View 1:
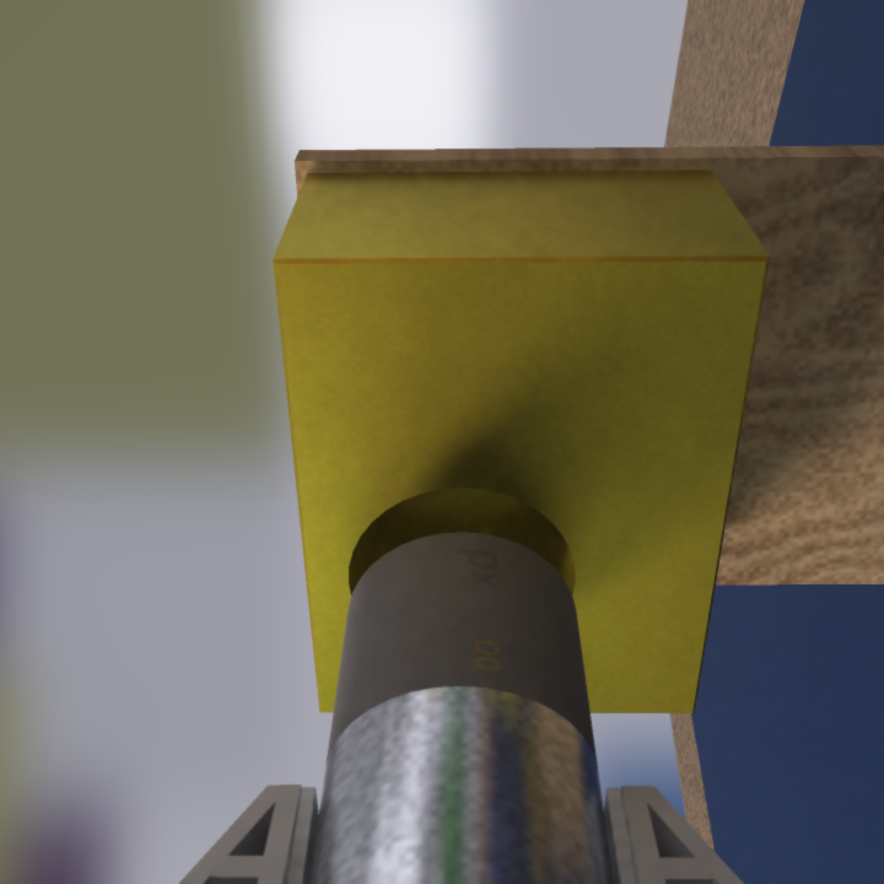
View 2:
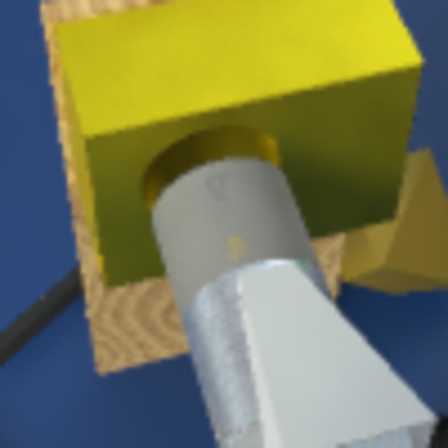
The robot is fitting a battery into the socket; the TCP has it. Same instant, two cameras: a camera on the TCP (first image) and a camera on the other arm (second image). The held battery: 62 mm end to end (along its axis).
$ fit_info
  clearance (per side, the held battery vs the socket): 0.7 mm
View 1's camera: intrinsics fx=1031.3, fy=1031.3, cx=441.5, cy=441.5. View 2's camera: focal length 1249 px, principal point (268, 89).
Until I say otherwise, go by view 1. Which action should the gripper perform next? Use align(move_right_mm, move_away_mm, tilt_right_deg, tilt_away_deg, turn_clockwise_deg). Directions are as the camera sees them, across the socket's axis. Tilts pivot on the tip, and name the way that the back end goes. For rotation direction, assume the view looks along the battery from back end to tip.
align(0.0, -0.1, 0, 0, 0)
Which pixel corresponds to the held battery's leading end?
(461, 621)
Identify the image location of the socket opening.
(461, 581)
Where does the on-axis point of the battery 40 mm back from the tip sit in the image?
(461, 865)
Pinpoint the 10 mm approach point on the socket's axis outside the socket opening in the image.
(461, 626)
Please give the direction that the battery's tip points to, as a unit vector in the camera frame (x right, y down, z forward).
[0.02, -0.53, 0.85]
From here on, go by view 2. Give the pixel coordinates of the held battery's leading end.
(220, 203)
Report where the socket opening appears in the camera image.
(210, 174)
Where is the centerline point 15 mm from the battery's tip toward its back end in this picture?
(238, 254)
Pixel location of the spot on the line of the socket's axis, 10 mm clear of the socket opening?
(222, 207)
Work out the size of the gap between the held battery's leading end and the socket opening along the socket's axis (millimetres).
8.9 mm
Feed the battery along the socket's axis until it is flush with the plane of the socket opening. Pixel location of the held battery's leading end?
(210, 174)
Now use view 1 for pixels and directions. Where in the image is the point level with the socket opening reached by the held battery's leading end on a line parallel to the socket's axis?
(461, 582)
